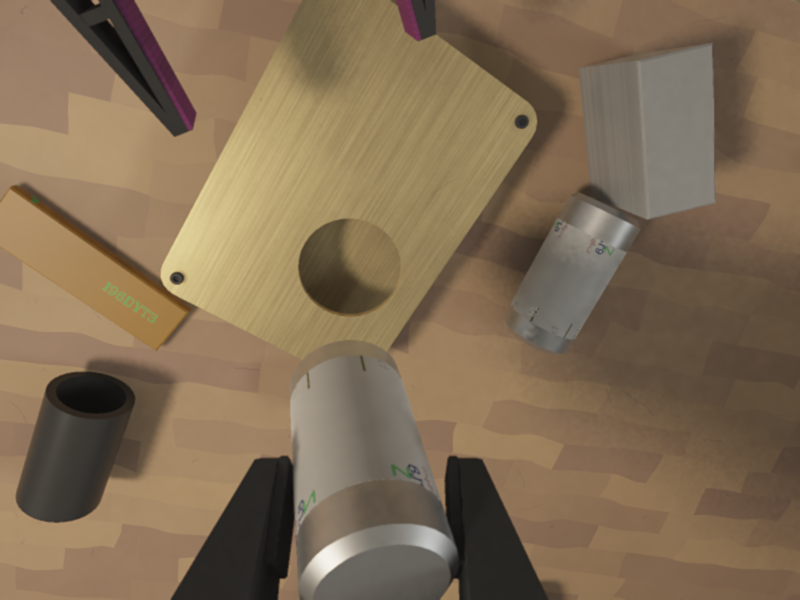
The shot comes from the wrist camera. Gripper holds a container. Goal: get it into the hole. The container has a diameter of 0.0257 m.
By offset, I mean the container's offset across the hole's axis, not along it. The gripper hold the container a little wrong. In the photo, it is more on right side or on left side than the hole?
Left side
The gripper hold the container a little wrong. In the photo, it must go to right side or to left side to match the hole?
Right side
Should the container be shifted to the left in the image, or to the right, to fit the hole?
It should be shifted to the right.
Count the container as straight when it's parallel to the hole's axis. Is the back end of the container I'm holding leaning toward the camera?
No.
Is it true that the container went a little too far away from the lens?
Yes
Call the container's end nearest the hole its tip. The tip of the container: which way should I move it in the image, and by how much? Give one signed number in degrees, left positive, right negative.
-7.4°
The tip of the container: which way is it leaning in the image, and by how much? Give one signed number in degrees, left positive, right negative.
7.4°
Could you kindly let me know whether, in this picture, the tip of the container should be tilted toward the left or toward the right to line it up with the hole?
The tip should be tilted toward the right.
